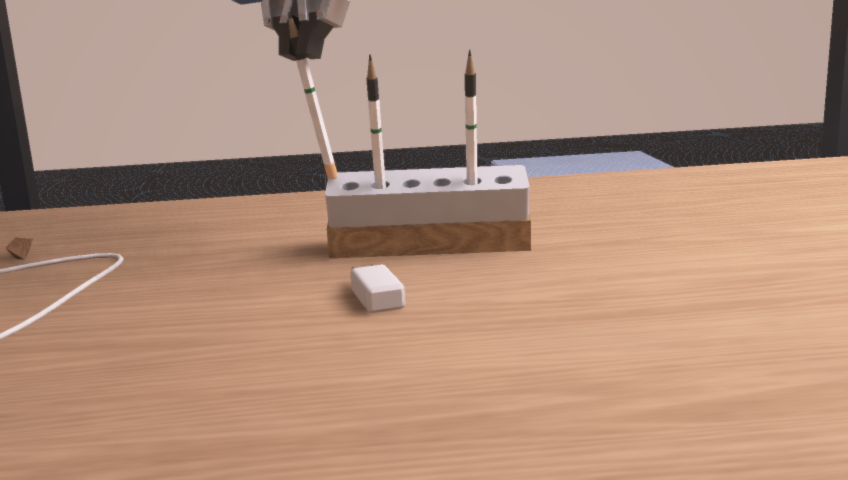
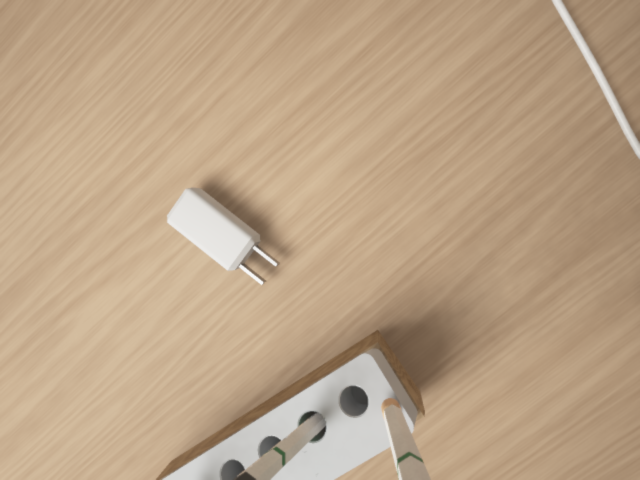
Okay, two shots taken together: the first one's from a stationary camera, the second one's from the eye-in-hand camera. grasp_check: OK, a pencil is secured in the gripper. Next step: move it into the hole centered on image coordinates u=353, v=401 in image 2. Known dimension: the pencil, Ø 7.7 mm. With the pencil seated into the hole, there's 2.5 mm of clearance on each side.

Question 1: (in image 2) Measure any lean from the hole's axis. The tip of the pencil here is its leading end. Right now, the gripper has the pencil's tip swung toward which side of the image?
Left
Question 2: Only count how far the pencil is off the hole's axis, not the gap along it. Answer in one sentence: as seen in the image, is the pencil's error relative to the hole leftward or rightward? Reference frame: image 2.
Its error is rightward.
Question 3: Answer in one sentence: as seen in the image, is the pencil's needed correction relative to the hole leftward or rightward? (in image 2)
Its needed correction is leftward.
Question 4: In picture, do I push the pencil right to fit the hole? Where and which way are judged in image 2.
No
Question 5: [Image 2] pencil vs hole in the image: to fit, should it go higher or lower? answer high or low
high
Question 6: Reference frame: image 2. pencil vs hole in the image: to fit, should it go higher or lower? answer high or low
high
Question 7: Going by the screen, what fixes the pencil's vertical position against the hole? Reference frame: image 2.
Bring it higher
